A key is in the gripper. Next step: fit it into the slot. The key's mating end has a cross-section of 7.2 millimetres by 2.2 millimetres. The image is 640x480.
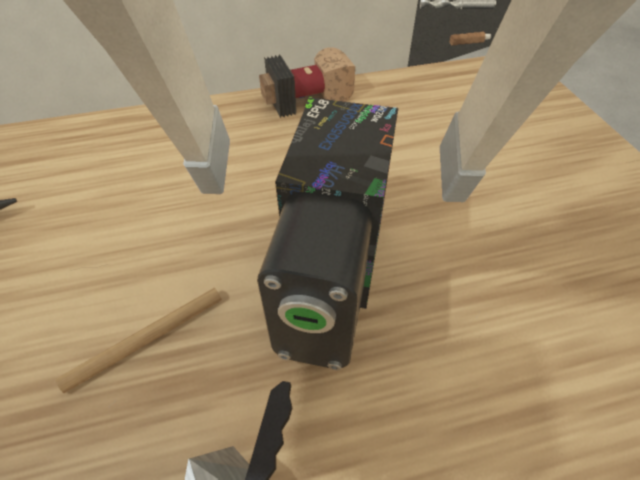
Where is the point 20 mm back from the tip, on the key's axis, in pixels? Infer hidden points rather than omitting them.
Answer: (265, 462)
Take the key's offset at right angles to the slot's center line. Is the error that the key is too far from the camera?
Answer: No
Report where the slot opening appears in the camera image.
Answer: (305, 319)
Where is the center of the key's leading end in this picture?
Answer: (287, 383)
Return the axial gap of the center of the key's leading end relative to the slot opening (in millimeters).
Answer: 21.5 mm
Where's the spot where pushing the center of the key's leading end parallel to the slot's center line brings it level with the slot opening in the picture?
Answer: (305, 314)
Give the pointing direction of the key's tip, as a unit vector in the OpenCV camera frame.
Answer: [0.21, -0.76, 0.62]
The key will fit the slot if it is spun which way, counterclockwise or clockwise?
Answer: clockwise
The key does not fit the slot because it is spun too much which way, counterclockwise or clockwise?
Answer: counterclockwise
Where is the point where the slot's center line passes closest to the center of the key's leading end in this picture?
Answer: (287, 386)
